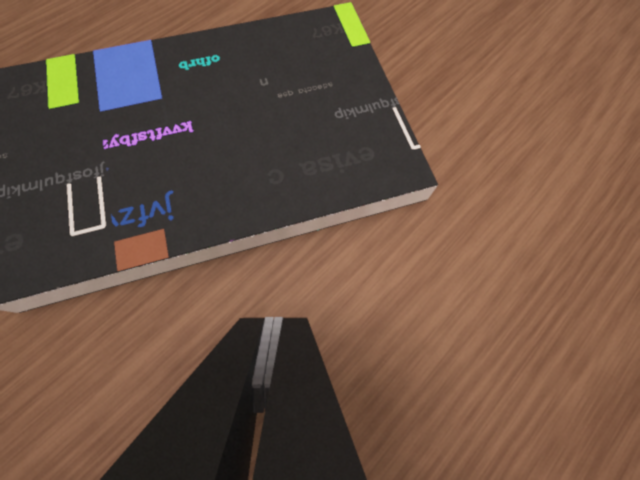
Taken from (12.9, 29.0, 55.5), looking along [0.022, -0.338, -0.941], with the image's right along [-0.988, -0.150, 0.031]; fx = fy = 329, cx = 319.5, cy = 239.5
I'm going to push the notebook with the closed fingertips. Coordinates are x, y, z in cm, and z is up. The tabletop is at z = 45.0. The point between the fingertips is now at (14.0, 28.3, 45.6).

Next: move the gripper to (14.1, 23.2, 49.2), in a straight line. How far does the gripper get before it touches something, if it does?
All the way
